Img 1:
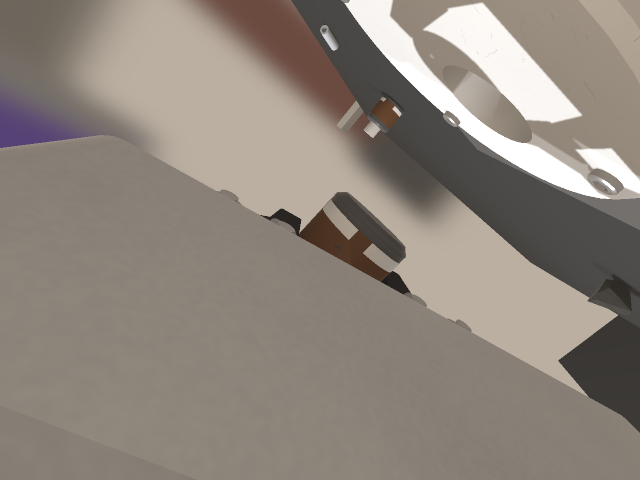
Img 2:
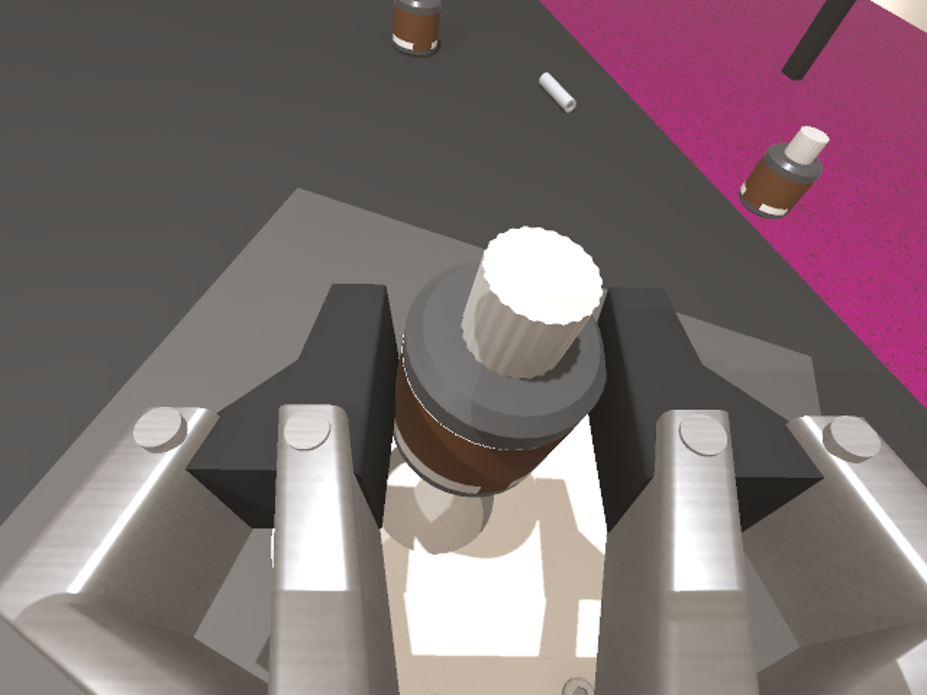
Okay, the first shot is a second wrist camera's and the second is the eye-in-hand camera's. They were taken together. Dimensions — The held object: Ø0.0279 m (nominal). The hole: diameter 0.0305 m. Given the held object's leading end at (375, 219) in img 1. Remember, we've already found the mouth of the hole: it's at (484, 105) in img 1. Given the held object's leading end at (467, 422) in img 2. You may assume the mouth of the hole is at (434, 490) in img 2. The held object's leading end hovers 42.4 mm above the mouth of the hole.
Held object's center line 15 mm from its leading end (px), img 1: (341, 255)
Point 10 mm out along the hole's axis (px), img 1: (457, 135)
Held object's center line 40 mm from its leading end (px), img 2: (538, 283)
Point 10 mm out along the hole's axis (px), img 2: (438, 475)
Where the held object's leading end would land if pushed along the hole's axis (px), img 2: (440, 502)
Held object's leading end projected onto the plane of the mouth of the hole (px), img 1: (485, 101)
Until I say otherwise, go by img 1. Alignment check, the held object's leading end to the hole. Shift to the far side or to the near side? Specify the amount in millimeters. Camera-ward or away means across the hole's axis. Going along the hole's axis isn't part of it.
Far side, 3.2 mm
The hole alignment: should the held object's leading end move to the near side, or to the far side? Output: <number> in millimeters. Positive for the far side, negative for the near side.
+3.2
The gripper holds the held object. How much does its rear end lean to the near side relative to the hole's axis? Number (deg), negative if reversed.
+5
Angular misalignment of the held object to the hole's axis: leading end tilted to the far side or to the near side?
Far side
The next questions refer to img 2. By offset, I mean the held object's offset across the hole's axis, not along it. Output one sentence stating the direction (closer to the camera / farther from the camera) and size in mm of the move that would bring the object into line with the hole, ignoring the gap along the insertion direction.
Move it 2.4 mm farther from the camera.
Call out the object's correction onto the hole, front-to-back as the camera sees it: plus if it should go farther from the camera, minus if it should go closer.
+2.4 mm
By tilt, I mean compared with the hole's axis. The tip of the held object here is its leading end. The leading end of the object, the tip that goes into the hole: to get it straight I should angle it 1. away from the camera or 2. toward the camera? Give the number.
2
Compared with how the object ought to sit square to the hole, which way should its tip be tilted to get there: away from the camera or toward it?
Toward it
